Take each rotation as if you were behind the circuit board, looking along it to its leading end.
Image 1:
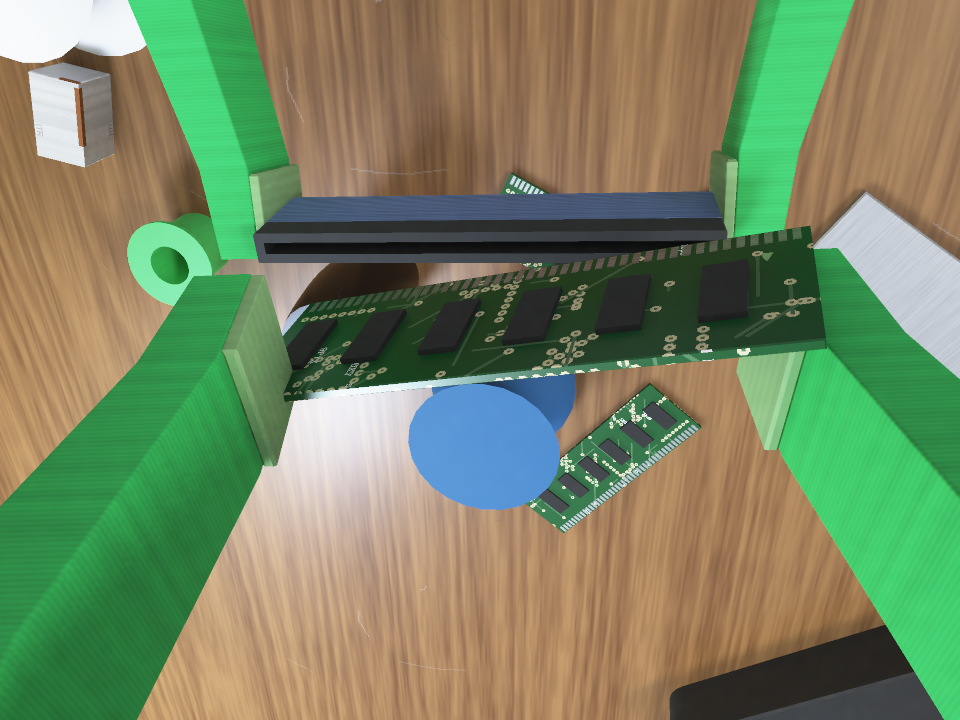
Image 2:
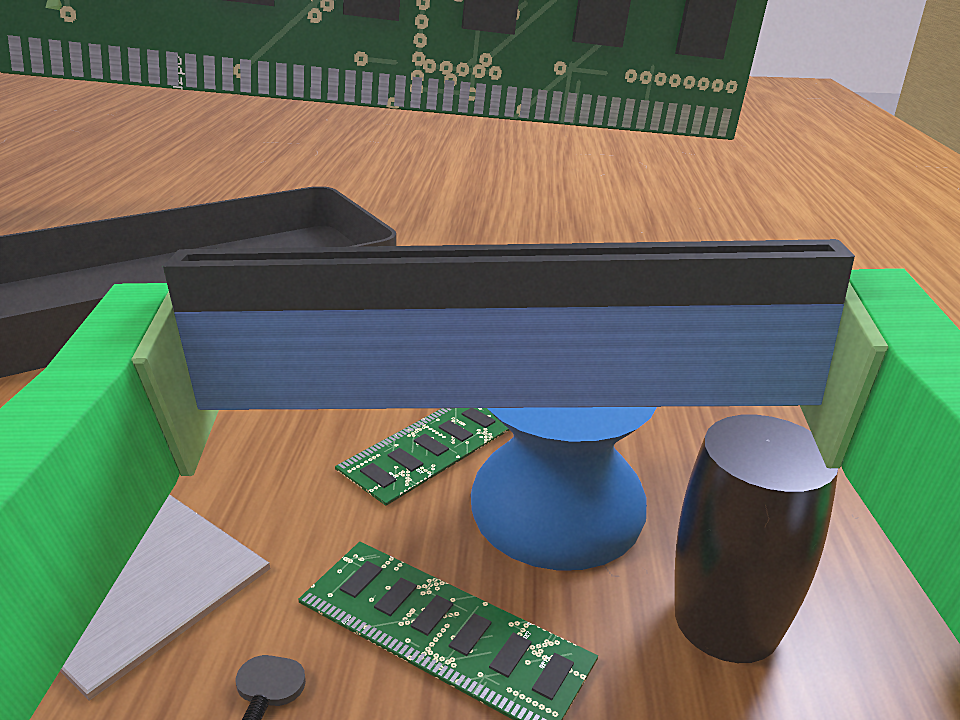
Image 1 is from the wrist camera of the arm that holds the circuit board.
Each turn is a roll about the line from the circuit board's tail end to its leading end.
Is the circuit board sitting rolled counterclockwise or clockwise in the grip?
counterclockwise
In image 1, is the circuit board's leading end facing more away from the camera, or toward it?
away
